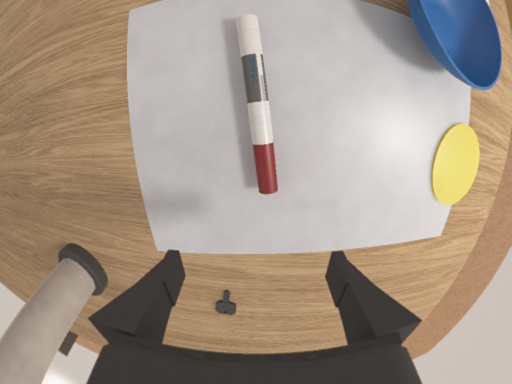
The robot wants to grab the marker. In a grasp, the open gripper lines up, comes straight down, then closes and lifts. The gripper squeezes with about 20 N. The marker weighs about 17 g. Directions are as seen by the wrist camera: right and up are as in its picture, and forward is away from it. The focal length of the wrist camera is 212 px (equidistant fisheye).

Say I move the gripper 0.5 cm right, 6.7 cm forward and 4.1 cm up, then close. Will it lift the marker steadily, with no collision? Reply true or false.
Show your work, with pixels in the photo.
Open fingertips: (213, 191) and (309, 191)
Their height above the table: 0.7 cm
Way in: clear.
The fingers overlap it by 0.9 cm from their tips.
Width at the pads: 1.6 cm
Once gripped, the pads press on it head-on.
Weight: about 17 g
Center of mass: (258, 104), 6.7 cm horizontally from the middle of where it's gripped
The pads can hold that.
Answer: true
